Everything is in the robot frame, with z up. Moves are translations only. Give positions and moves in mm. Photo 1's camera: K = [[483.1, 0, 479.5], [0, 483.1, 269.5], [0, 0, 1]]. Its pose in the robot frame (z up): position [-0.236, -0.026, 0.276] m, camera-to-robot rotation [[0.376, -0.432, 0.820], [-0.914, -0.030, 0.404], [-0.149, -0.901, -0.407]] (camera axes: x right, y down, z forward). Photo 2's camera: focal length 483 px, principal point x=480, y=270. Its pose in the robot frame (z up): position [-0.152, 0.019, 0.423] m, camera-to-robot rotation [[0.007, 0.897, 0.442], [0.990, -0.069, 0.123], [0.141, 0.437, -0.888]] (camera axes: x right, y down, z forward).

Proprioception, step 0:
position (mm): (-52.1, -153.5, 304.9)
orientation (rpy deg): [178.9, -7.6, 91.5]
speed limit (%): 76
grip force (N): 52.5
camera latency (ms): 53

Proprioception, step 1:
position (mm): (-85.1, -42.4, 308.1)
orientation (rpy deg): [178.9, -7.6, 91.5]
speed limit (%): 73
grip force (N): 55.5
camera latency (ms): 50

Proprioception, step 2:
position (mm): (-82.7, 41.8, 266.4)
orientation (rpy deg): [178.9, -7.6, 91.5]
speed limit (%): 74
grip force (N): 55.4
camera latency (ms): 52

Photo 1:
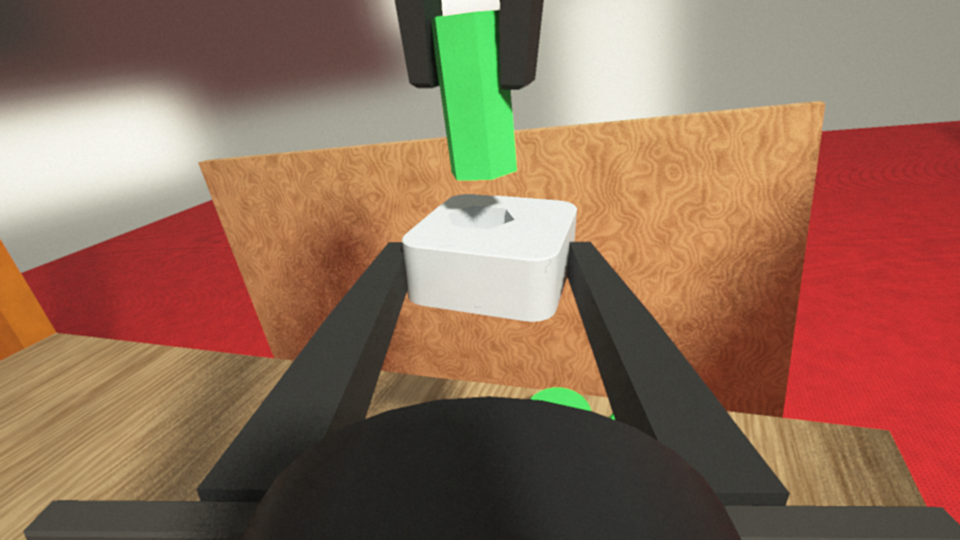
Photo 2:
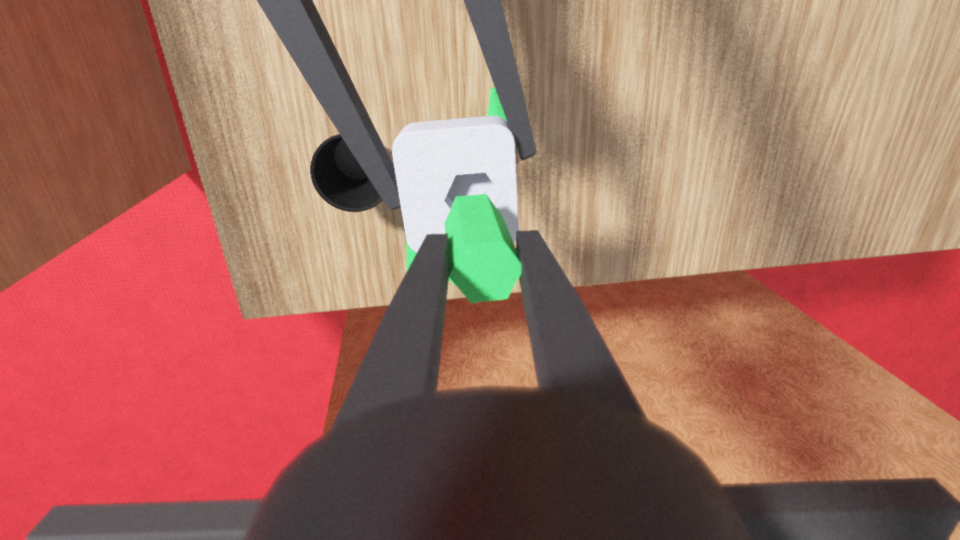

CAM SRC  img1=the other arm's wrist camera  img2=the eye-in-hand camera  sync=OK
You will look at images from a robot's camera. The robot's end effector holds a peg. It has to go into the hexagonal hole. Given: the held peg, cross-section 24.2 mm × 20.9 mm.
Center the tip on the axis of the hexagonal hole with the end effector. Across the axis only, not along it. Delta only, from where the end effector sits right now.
(-4.0, -0.3, 0.0)

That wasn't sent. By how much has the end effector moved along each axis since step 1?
(2.4, 84.2, -41.7)

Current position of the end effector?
(-82.7, 41.8, 266.4)

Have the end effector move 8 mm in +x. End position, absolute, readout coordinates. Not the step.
(-74.7, 41.8, 266.4)
